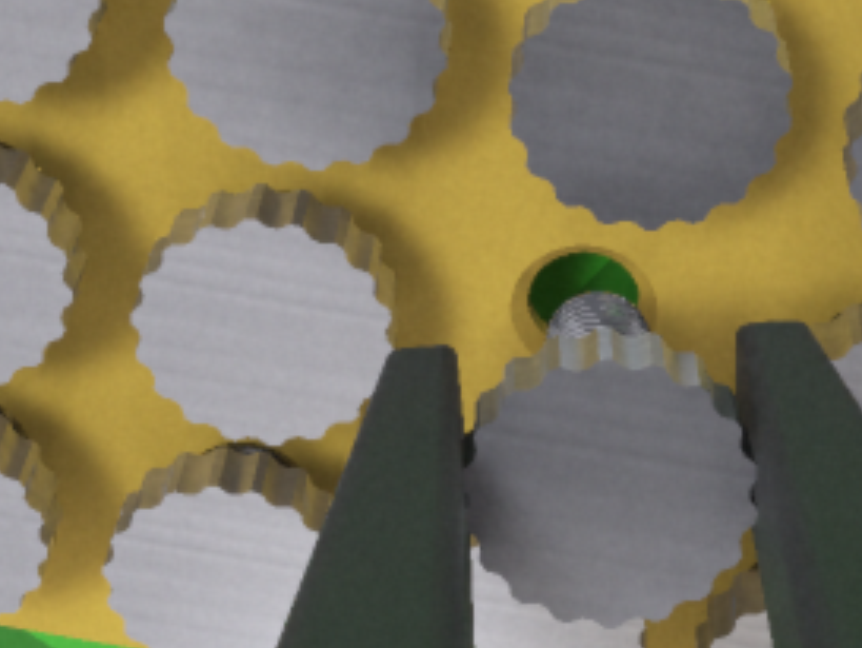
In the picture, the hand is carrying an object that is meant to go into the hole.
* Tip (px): [597, 338]
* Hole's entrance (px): [583, 309]
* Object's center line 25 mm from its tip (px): [608, 487]
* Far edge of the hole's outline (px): [582, 357]
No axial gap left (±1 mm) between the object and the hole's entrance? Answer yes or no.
No
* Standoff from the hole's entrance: 5.0 mm
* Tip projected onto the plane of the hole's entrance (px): [598, 304]
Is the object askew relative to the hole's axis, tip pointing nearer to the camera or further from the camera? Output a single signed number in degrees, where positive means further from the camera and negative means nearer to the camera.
+9
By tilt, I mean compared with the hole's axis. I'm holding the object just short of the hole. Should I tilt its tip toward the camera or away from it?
Toward the camera.
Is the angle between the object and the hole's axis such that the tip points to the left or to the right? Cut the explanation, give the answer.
Left
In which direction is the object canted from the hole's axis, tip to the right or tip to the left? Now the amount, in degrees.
Left, 2°
